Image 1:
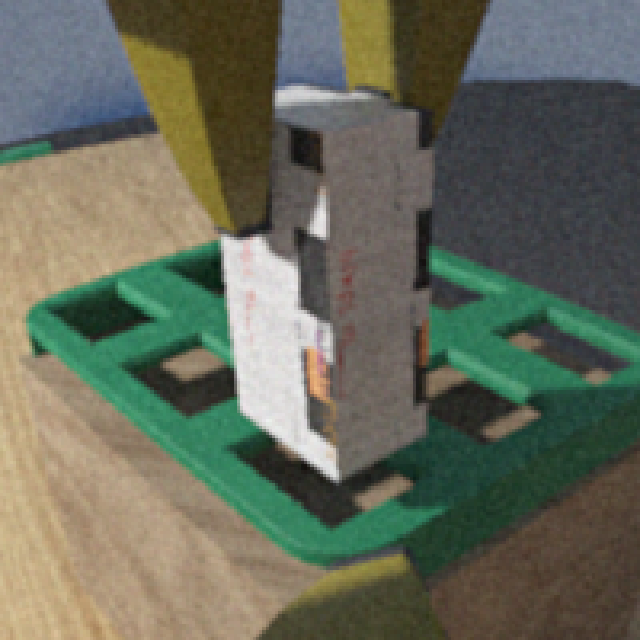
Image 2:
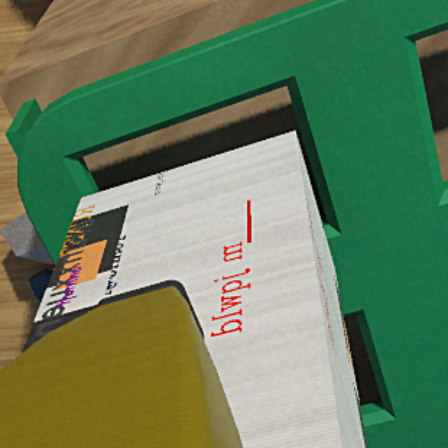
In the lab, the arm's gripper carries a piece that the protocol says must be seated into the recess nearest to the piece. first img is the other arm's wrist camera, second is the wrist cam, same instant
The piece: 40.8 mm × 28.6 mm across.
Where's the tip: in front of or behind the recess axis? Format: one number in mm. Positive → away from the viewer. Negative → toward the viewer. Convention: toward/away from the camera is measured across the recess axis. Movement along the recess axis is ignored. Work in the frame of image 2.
2.1
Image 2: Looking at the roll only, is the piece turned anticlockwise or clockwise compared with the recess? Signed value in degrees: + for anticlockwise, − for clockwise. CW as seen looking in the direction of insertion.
-1
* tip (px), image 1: [330, 423]
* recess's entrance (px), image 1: [325, 460]
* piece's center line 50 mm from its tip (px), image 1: [322, 243]
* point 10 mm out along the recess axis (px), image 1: [324, 428]
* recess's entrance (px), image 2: [205, 196]
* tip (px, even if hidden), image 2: [210, 232]
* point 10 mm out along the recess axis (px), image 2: [204, 221]
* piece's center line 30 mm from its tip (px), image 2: [204, 320]
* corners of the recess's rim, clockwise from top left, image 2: [75, 162], [287, 89], [329, 229], [137, 286]
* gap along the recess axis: 10.3 mm
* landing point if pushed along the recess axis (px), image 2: [211, 206]
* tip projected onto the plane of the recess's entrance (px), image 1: [331, 456]
